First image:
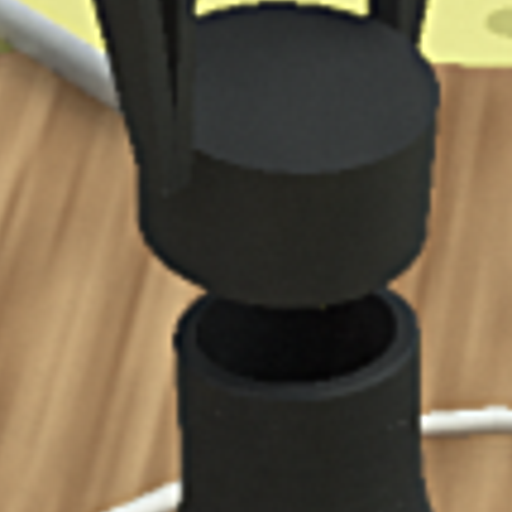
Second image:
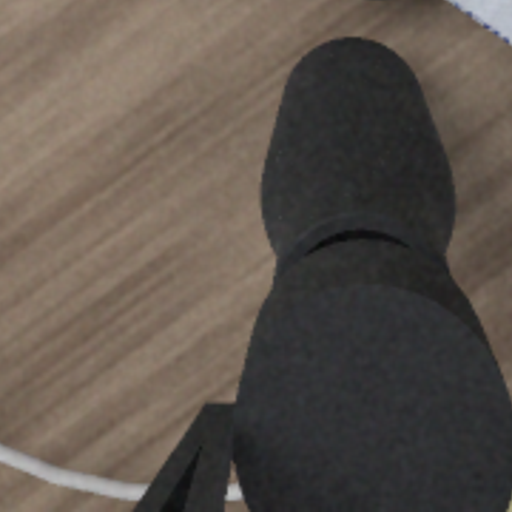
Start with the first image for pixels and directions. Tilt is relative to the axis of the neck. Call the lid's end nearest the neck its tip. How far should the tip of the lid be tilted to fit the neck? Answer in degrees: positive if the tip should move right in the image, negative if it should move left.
+5°

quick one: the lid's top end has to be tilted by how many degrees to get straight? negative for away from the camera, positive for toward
-5°

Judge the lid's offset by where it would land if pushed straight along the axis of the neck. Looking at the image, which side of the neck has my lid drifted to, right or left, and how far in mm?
Left, 1.1 mm

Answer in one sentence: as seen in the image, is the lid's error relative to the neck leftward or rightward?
Its error is leftward.
